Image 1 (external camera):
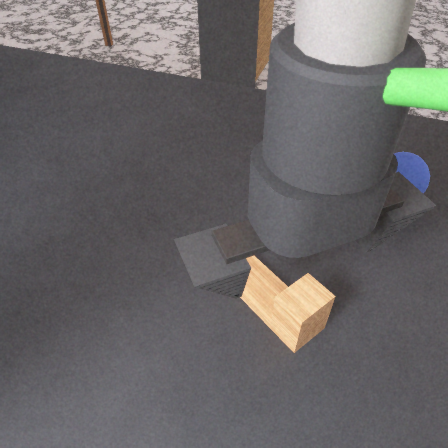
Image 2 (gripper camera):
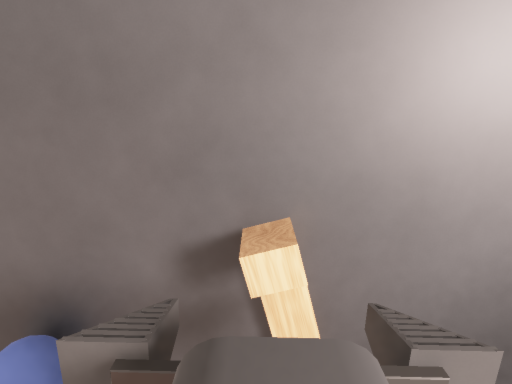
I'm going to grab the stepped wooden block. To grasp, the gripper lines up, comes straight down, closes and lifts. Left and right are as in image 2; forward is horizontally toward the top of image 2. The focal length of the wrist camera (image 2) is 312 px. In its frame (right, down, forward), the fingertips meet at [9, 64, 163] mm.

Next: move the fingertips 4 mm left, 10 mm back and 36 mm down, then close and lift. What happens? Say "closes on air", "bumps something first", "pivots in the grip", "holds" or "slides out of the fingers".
slides out of the fingers

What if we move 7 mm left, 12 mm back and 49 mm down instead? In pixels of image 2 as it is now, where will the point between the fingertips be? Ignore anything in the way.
[258, 283]

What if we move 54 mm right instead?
[376, 314]

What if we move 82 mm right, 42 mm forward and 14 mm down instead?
[427, 229]

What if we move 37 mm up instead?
[276, 371]
